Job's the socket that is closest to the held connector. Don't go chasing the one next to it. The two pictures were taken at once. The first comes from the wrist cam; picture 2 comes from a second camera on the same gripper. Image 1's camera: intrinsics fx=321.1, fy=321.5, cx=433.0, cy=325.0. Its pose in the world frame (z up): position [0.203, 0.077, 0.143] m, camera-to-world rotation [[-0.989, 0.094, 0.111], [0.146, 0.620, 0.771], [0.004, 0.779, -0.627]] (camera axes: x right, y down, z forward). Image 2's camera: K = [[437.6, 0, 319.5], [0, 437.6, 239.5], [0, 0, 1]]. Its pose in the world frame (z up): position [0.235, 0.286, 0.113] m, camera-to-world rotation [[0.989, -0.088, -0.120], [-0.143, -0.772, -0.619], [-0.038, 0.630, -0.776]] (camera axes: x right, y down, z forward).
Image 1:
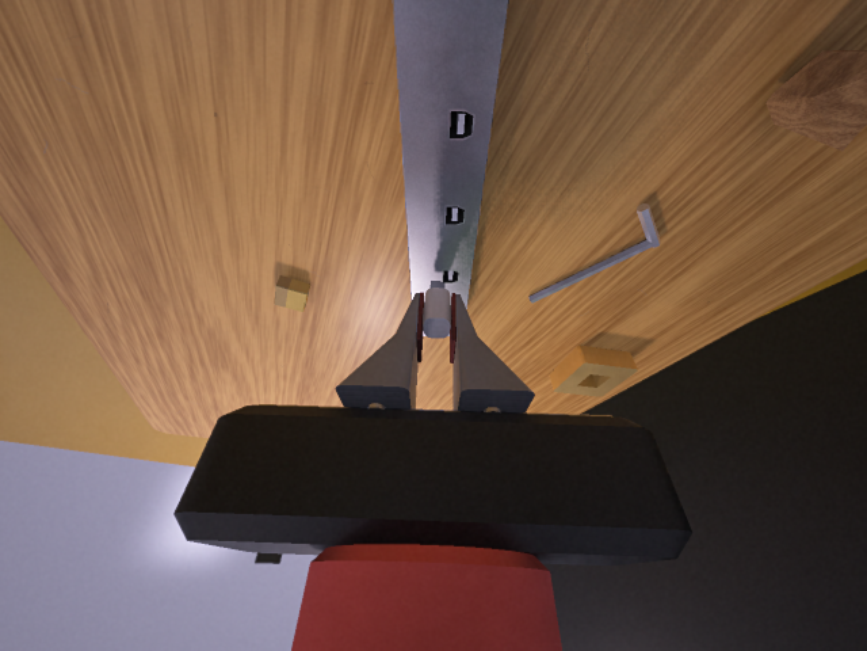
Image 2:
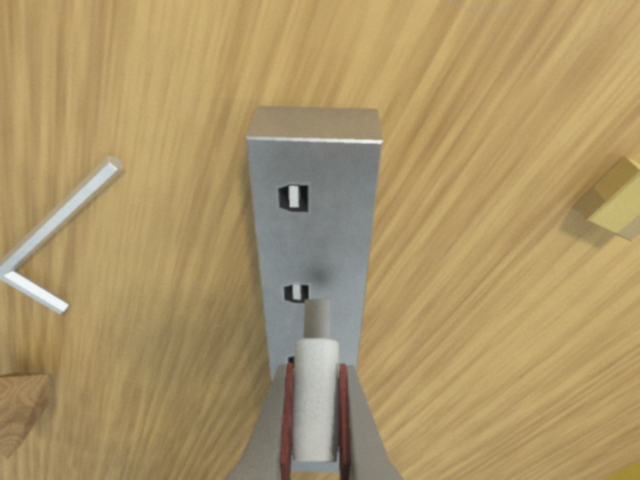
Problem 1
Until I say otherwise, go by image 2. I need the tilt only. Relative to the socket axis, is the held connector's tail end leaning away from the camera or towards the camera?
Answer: away
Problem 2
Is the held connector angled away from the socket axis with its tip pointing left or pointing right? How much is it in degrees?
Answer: 3° left
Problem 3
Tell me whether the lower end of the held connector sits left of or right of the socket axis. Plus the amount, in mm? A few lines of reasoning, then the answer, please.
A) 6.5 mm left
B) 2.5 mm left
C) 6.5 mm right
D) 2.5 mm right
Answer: Tip at (317, 303), socket at (296, 293)
Gap along the axis ≈ 5.8 mm
Pushed straight in, it lands at (318, 288)
Its miss has a component of 21.2 px right
Scale that way ≈ 3.27 px/mm
Offset = 21.2 / 3.27 = 6.5 mm
Answer: C
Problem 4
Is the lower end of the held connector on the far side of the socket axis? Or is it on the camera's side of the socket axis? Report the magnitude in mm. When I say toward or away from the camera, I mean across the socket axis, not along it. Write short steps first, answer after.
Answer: Image 2: tip at (317, 303), socket at (296, 293)
Image 1: tip at (437, 287), socket at (450, 276)
Let g be the gap along the axis, d the offset away from image 2's camera, and s the offset to the right in image 2
s ≈ 6.5 mm
In image 2 it looks 2.0 mm out along the axis: 0.72 g + 0.69 d - 0.02 s = 2.0
In image 1 it looks 5.3 mm out along the axis: 0.68 g - 0.73 d - 0.12 s = 5.3
Solving: g = 5.8 mm, d = -2.9 mm
Answer: 2.9 mm to the camera's side
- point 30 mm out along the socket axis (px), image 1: (453, 321)
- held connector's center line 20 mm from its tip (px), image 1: (437, 304)
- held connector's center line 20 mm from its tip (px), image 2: (316, 372)
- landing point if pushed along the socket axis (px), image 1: (437, 280)
